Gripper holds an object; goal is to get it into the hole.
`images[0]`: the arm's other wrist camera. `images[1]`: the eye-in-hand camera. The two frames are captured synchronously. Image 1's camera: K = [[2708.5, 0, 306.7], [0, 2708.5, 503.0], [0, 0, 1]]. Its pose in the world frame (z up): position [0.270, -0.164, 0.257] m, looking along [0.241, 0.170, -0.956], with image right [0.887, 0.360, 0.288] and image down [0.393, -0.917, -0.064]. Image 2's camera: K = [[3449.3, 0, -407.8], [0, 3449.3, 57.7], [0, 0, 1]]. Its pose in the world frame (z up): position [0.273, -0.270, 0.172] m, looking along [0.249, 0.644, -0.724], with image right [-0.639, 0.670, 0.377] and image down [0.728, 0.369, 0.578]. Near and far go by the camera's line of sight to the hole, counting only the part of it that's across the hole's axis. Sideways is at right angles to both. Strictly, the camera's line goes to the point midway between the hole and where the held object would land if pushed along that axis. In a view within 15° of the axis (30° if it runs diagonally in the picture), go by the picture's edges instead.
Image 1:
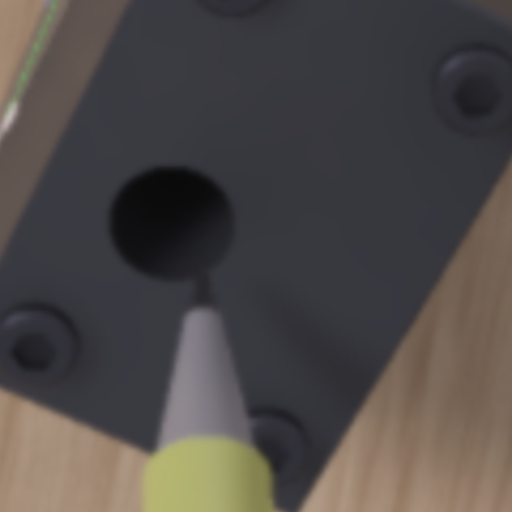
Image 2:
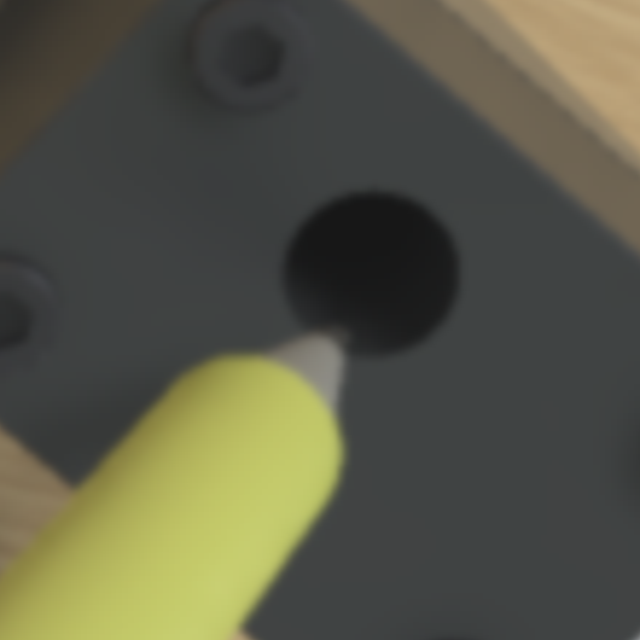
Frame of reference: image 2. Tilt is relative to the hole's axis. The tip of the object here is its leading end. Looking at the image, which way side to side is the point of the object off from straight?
Right

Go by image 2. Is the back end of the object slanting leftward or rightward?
It slants leftward.

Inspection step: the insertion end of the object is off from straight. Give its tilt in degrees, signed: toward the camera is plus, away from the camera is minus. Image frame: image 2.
-8.2°

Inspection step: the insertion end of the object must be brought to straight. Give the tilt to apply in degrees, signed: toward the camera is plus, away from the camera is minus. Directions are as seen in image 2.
8.2°

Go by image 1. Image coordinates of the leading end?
(202, 272)

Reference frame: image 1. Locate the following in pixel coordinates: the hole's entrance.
(171, 224)

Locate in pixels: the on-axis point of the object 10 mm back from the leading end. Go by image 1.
(204, 365)

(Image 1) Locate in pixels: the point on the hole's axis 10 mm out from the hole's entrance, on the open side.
(167, 280)

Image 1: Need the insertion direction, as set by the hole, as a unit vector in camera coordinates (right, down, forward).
[-0.01, -0.51, 0.86]

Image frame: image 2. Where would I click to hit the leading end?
(337, 334)

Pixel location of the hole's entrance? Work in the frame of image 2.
(371, 274)

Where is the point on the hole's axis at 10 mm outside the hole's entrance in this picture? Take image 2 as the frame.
(392, 330)

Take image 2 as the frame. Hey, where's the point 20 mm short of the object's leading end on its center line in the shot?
(254, 437)

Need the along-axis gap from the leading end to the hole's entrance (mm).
5

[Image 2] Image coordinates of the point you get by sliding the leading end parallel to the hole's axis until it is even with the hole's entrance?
(328, 306)

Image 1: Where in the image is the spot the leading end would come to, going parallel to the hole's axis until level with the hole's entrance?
(203, 245)
